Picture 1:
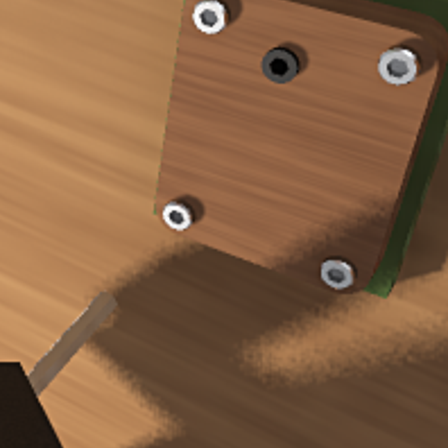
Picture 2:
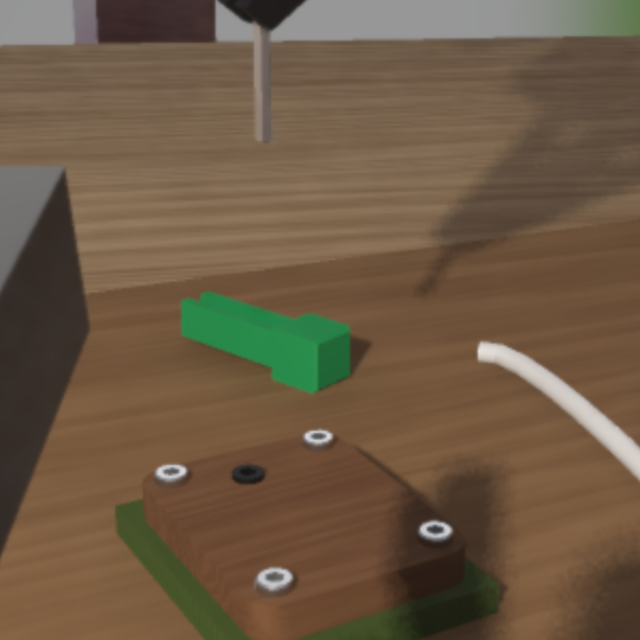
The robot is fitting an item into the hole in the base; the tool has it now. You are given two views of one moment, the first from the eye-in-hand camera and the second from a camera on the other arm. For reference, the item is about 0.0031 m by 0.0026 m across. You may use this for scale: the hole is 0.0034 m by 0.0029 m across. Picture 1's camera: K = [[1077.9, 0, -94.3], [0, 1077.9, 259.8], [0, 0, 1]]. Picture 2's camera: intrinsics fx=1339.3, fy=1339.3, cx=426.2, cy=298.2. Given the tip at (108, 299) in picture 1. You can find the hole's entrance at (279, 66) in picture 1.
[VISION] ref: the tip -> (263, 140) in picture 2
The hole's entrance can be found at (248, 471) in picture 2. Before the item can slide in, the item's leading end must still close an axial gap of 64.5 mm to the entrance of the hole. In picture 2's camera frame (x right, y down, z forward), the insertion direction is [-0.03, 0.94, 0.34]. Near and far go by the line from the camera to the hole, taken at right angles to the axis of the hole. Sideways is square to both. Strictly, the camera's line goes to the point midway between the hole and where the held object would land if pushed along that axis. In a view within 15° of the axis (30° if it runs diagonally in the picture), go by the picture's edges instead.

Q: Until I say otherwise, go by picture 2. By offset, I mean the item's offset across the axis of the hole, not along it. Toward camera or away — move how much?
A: 2 mm away from the camera.
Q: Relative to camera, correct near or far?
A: Far
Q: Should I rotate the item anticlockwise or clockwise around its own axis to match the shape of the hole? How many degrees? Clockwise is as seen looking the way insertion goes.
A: Can't tell exactly from this view: somewhere between 19 degrees clockwise and 14 degrees anticlockwise. I'd look again from closer, or from another side.
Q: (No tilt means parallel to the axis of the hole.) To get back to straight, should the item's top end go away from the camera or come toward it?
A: Away
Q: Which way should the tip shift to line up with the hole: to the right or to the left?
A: left
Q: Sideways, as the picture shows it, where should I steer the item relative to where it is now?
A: Further left
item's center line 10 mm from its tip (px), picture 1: (67, 345)
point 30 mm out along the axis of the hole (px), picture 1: (204, 150)
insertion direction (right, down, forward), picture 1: [0.58, -0.53, 0.61]
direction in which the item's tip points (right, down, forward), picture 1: [0.62, -0.57, 0.54]
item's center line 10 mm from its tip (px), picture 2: (262, 84)
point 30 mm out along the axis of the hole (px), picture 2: (246, 323)
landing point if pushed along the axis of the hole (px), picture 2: (266, 476)
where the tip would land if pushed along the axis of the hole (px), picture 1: (287, 87)
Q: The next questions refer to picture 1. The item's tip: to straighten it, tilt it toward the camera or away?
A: Away, by 5°.
